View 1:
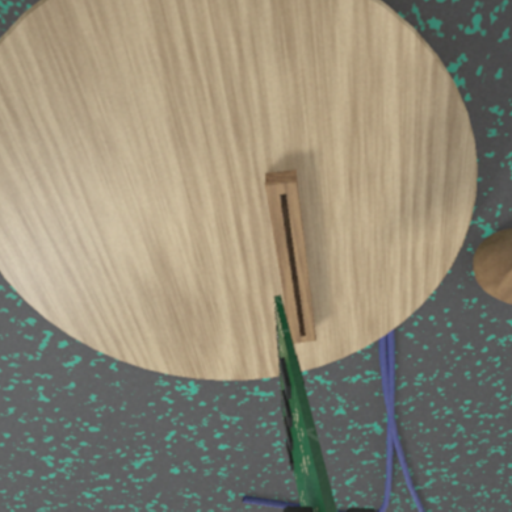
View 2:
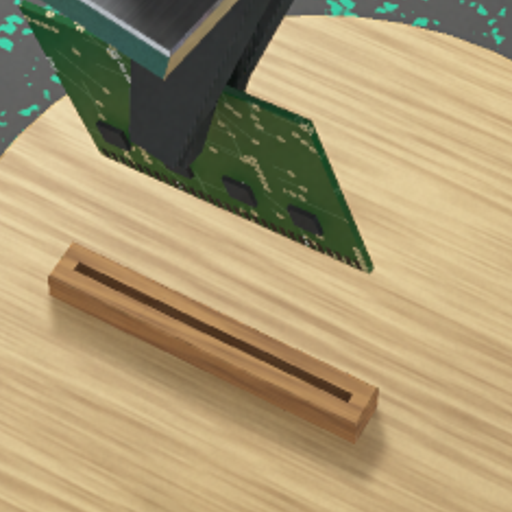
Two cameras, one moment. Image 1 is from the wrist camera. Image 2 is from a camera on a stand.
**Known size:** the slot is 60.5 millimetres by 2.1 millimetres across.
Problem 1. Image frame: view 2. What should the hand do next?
Swing the grasped board's back end 14.1 deg right and 2.6 deg away from the camera, pivoting on its leading end. Roll it 4.0 deg counterclockwise, as seen from its back end. Move the grasped board 4.6 mm left and 2.7 mm towards the camera. Then push it straight in.
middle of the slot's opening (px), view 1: (294, 273)
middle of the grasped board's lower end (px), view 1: (281, 366)
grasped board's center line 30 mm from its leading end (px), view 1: (312, 500)
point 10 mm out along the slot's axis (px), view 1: (295, 294)
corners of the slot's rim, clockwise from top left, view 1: (279, 195), (286, 195), (305, 335), (300, 335)
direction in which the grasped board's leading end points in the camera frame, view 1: [-0.28, -0.65, 0.71]
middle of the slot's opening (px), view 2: (211, 330)
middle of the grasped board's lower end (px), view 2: (234, 210)
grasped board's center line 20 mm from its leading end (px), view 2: (206, 153)
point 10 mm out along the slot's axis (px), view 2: (210, 303)
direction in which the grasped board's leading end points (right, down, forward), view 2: [0.21, 0.59, 0.78]
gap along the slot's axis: 37.1 mm
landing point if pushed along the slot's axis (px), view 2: (235, 317)
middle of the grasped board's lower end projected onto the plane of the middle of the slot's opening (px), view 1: (278, 268)

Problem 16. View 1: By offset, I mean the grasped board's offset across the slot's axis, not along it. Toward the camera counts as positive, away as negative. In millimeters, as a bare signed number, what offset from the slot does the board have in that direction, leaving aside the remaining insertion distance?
2.3

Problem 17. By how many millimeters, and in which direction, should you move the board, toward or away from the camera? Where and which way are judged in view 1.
2.3 mm away from the camera
